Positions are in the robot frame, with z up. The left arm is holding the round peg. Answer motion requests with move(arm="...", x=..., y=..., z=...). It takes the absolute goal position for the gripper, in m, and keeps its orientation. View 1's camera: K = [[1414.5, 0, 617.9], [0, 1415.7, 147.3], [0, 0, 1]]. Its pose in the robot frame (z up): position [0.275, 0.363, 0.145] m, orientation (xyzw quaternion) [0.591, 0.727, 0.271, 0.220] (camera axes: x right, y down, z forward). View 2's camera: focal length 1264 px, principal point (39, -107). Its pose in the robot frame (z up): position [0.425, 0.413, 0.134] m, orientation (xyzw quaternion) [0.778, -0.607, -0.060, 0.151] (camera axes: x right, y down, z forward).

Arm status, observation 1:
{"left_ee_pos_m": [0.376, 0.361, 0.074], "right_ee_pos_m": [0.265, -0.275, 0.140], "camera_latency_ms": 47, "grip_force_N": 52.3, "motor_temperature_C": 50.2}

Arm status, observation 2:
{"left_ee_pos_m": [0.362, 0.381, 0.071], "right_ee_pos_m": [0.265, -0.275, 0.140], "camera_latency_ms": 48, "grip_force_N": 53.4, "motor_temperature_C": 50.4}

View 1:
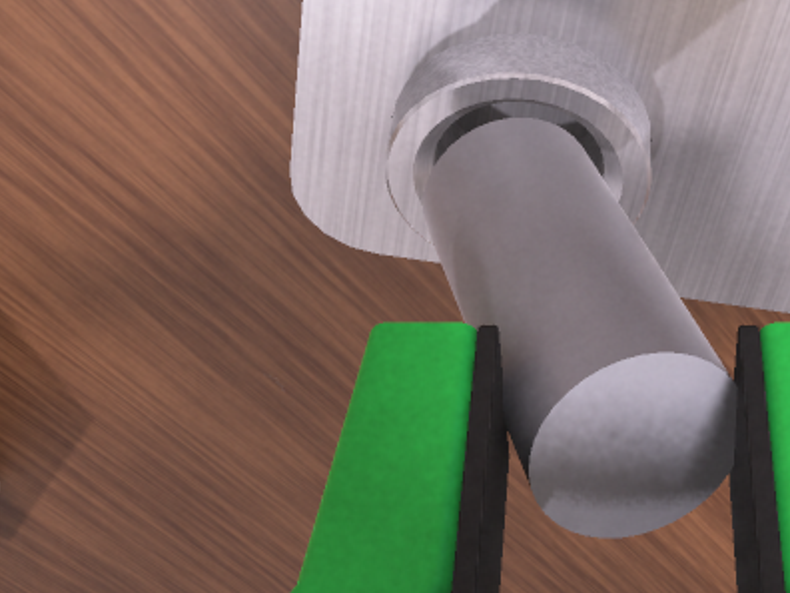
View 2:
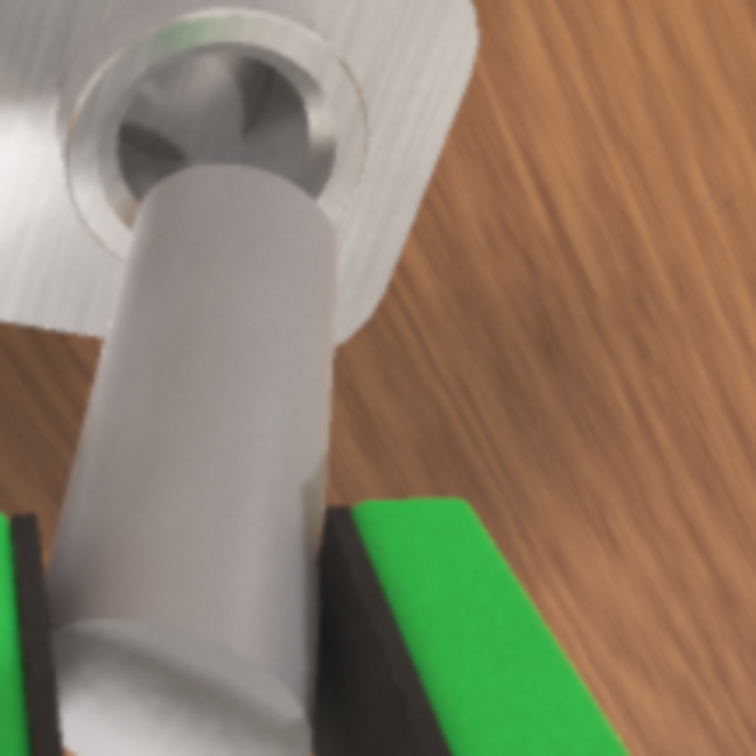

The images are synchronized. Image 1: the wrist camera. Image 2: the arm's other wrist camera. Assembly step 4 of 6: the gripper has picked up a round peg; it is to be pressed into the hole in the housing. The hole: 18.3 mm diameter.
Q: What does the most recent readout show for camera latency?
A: 48 ms
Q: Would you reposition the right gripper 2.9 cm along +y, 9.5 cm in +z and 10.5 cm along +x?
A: move(arm="right", x=0.370, y=-0.246, z=0.235)
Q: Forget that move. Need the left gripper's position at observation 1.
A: [0.376, 0.361, 0.074]
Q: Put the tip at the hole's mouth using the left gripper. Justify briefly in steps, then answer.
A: Now at [0.362, 0.381, 0.071]
Move by [0.004, 0.001, -0.007]
x: 0.362 + 0.004 = 0.366
y: 0.381 + 0.001 = 0.382
z: 0.071 - 0.007 = 0.064
=> move(arm="left", x=0.366, y=0.382, z=0.064)
